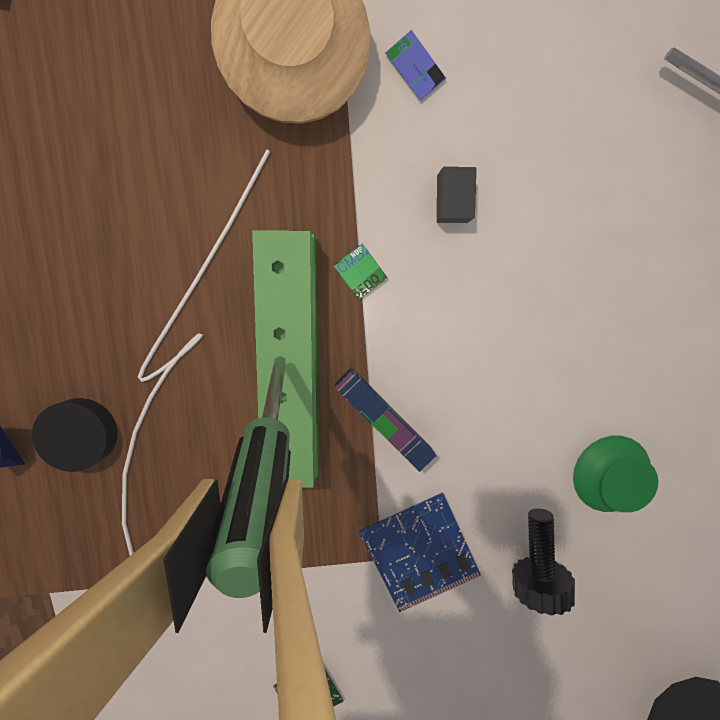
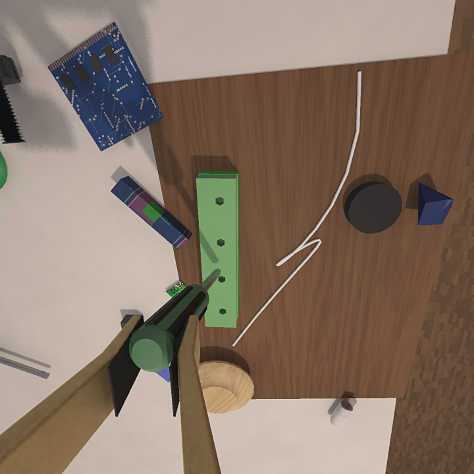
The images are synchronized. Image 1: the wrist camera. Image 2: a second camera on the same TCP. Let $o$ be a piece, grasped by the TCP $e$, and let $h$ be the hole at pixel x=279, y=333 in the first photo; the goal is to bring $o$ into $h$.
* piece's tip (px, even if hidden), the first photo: (280, 360)
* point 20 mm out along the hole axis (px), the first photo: (272, 336)
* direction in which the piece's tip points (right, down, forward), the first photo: [-0.12, -0.42, 0.90]
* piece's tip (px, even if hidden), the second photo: (217, 271)
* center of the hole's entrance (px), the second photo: (221, 279)
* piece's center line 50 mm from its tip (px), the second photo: (203, 288)
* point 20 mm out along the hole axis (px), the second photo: (219, 291)
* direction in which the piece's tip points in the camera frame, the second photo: [0.12, -0.10, 0.99]
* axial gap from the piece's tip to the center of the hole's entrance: 10.3 mm
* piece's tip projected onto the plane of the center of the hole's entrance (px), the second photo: (219, 265)
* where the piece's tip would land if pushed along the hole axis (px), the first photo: (283, 358)
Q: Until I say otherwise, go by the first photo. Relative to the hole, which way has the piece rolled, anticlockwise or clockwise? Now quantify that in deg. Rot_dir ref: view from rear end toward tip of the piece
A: 0°
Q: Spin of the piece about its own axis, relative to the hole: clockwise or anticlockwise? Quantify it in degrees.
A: 0°
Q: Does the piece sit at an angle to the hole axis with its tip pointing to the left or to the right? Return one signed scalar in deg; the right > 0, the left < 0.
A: -4
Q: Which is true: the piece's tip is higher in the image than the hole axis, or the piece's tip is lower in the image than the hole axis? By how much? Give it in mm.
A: lower, 14.4 mm
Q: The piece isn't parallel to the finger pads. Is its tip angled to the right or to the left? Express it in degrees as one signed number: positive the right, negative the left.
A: -7
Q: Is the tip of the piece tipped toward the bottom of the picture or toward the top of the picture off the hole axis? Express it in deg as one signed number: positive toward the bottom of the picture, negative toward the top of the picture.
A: -18
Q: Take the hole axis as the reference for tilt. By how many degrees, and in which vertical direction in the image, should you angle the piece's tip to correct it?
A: 18° down
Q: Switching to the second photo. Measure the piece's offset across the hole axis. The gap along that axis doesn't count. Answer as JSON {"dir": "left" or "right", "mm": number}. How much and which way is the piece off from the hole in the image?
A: {"dir": "left", "mm": 4.8}
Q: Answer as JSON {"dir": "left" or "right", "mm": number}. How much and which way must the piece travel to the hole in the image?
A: {"dir": "right", "mm": 4.8}
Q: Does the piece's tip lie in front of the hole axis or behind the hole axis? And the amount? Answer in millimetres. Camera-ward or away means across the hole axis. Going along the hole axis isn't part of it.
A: in front, 13.7 mm
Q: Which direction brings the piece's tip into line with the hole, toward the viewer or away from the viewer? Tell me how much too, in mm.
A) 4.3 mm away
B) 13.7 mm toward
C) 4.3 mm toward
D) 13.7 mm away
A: D
